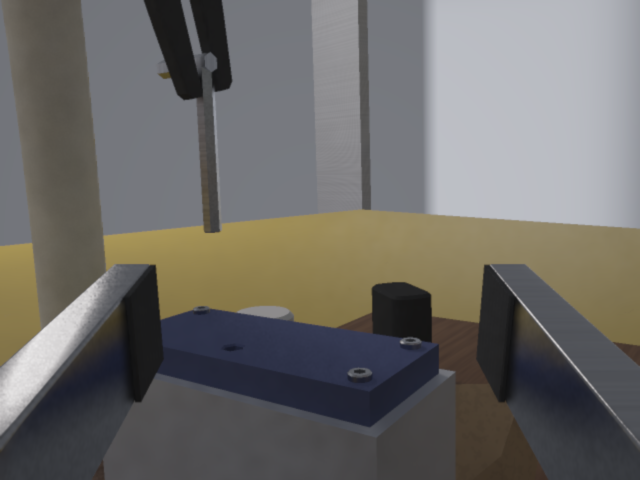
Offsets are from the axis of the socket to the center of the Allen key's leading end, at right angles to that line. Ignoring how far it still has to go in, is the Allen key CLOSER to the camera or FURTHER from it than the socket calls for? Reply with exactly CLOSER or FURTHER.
CLOSER
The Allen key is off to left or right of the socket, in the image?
Left
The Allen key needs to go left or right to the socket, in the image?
Right
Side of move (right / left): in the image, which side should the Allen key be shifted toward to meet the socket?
Right
